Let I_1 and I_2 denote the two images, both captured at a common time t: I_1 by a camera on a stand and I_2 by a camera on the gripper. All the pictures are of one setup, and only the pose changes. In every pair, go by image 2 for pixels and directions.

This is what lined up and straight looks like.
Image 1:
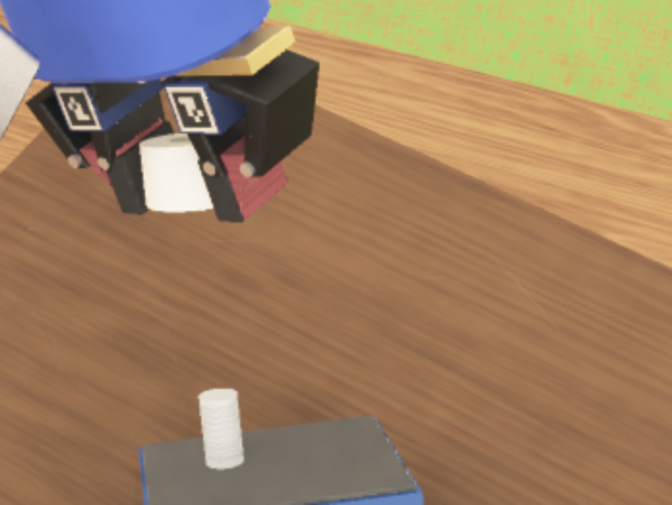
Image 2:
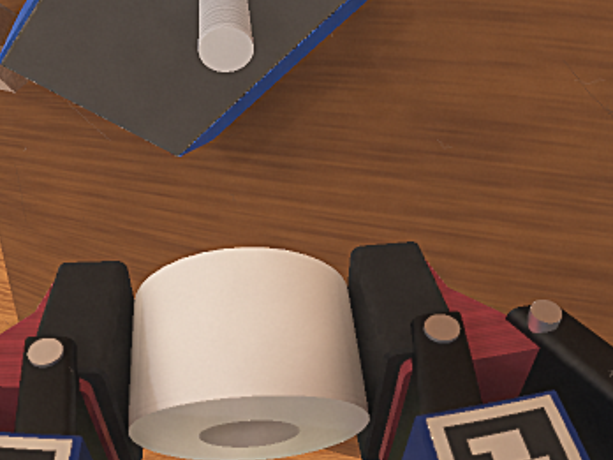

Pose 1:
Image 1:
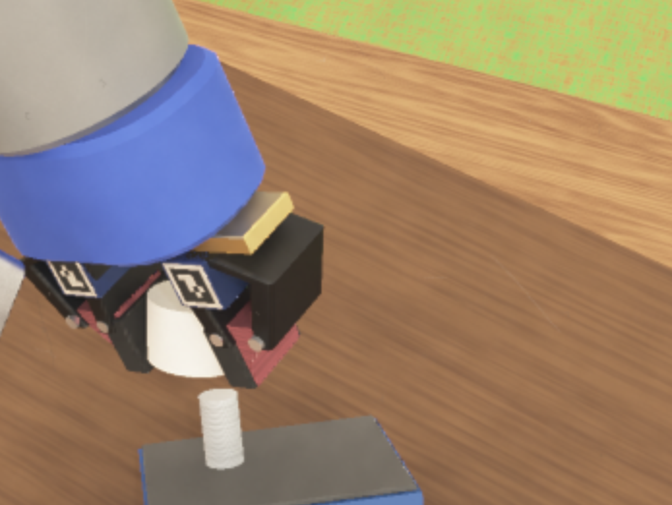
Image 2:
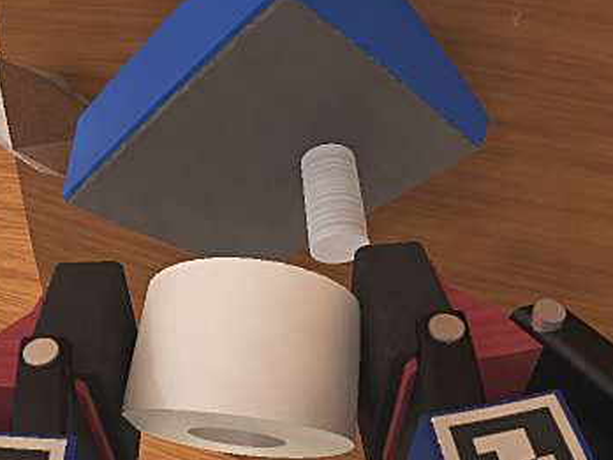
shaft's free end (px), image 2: (339, 249)

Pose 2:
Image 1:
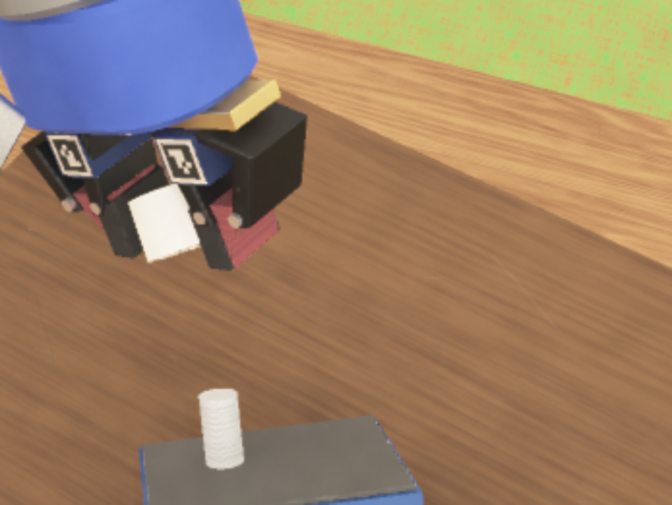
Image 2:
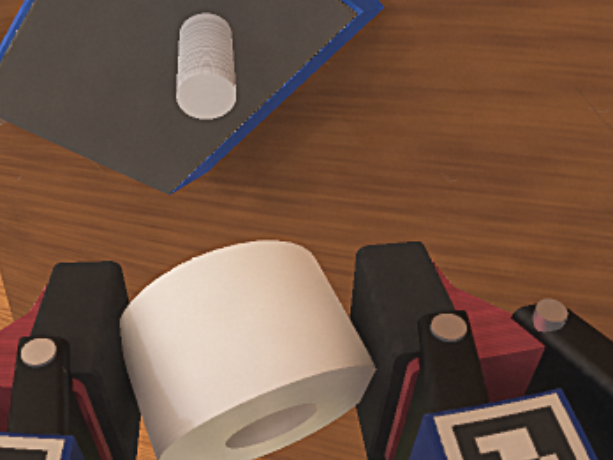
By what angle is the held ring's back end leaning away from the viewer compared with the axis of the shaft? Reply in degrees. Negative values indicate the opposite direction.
0
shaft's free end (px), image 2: (206, 96)

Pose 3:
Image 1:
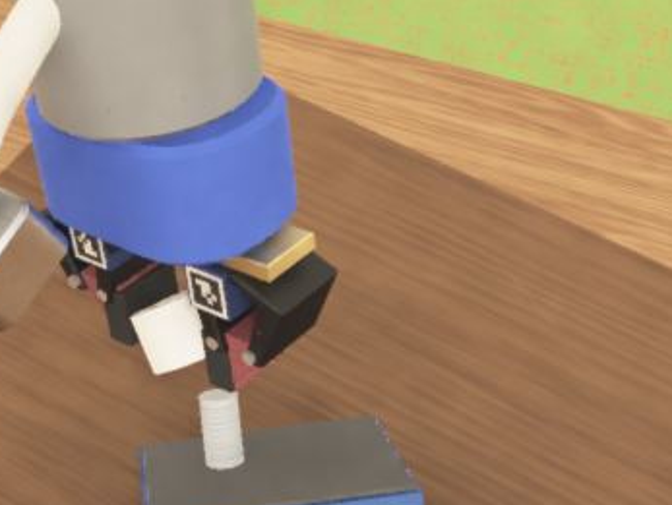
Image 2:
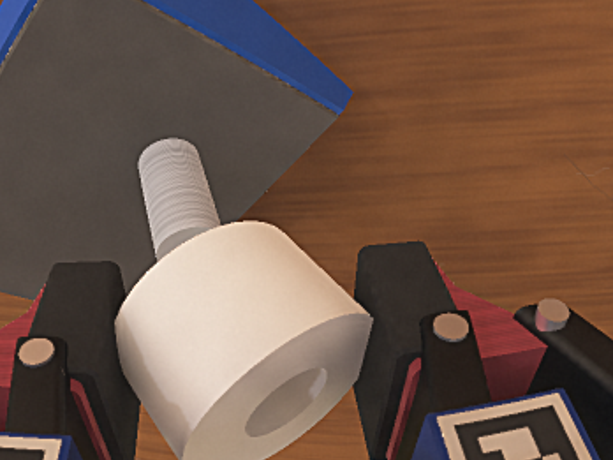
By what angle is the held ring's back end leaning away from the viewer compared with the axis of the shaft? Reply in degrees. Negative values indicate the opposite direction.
-4
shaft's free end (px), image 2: (191, 250)
